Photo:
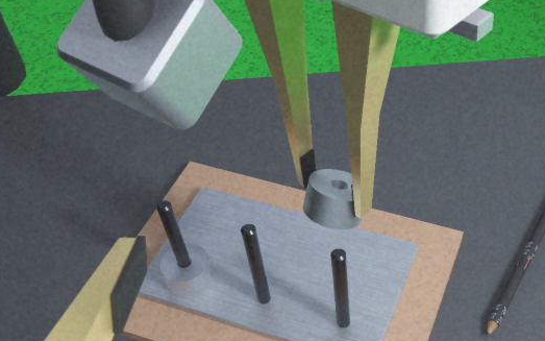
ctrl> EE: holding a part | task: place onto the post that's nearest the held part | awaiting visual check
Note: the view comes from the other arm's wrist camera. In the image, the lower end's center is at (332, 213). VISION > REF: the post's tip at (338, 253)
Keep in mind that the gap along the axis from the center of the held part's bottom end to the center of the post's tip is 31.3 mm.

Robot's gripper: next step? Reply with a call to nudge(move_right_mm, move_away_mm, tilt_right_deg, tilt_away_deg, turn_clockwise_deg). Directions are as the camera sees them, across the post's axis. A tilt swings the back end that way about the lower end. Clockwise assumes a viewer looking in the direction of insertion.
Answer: nudge(1.2, 1.2, -16, -18, 0)

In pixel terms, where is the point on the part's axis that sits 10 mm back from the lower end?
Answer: (337, 193)

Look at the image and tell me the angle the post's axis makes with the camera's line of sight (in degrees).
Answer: 37 deg

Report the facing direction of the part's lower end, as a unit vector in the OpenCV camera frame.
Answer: [-0.23, 0.84, 0.50]

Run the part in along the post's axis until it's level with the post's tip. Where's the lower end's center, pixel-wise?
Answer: (335, 255)

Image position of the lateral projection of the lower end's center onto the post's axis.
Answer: (334, 210)
